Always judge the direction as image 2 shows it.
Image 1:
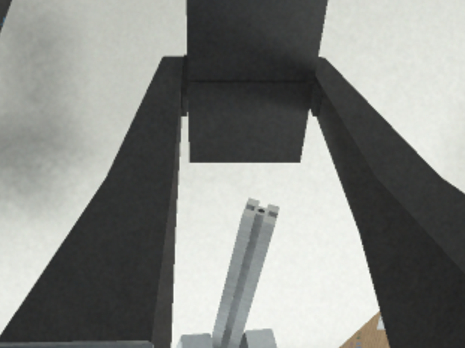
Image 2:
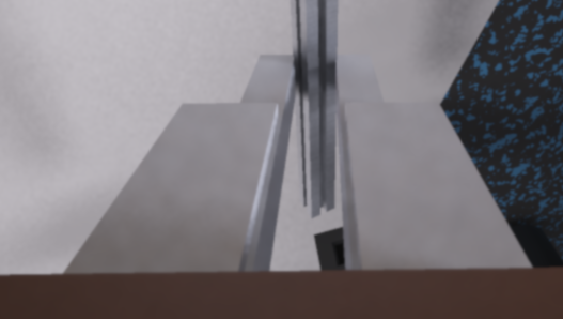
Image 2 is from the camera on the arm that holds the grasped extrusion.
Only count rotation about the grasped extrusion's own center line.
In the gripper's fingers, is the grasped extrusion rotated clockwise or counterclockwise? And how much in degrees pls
counterclockwise, 28.9 degrees
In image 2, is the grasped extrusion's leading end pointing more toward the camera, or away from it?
away
